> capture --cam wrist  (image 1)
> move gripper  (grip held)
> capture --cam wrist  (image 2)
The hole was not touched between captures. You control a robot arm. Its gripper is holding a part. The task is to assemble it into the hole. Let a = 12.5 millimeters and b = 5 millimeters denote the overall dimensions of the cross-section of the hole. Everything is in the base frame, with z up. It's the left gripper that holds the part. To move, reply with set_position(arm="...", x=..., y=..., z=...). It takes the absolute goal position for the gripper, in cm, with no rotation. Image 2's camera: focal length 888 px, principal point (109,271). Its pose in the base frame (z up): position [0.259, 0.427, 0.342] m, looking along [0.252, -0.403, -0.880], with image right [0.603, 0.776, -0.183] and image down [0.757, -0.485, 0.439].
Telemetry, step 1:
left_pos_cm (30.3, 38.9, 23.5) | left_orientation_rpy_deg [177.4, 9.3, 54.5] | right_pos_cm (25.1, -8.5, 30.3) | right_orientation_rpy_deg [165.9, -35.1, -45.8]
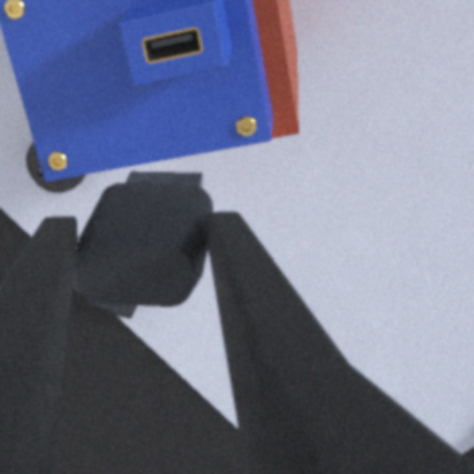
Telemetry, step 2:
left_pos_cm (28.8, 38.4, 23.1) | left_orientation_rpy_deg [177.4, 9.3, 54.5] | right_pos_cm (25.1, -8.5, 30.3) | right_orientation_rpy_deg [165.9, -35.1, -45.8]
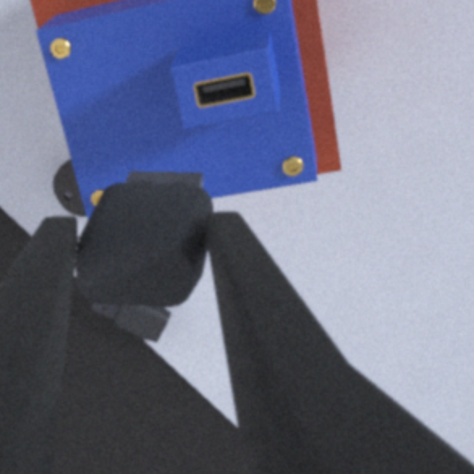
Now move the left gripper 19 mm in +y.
set_position(arm="left", x=28.8, y=40.3, z=23.1)

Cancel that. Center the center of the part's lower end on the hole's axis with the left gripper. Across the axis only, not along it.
set_position(arm="left", x=29.2, y=38.7, z=23.1)

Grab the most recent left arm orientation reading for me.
[177.4, 9.3, 54.5]
